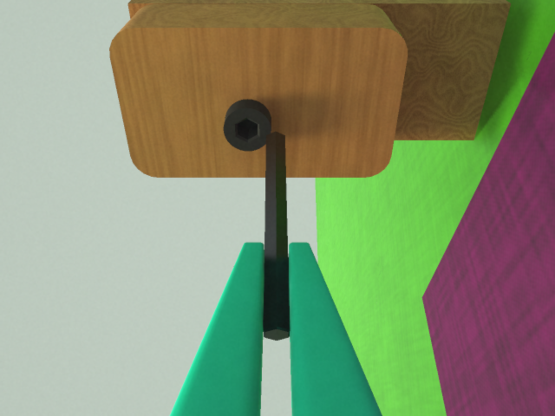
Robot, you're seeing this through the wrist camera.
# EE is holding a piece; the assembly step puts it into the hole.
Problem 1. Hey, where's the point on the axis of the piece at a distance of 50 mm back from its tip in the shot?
[276, 246]

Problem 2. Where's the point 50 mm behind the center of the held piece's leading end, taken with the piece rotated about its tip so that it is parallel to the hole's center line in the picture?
[275, 218]

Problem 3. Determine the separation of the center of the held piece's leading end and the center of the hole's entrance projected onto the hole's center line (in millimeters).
8 mm

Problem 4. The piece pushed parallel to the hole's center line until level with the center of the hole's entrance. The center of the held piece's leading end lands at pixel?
[275, 128]

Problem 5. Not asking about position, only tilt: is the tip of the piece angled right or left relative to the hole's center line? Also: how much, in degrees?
Left, 1°

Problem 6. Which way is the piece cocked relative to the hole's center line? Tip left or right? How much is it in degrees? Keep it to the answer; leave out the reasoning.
Left, 1°

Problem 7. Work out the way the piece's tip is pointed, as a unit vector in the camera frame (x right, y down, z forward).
[-0.01, -0.76, 0.65]

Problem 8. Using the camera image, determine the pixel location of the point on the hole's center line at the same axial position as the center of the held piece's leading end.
[246, 140]

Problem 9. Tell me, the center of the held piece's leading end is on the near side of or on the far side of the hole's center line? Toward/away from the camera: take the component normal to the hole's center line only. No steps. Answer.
Near side

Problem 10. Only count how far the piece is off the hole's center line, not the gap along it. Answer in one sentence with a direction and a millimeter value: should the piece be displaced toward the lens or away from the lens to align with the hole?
It should be displaced 1 mm away from the lens.

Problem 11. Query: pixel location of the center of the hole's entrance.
[247, 130]

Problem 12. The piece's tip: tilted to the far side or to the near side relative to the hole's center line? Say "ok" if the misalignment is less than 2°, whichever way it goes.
Near side

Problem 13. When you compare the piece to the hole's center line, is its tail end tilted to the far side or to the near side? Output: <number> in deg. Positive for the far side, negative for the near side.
14

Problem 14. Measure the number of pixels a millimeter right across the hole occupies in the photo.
2.5

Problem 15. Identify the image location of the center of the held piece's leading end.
[275, 138]

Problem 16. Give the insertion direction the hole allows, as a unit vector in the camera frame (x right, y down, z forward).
[0.00, -0.59, 0.81]
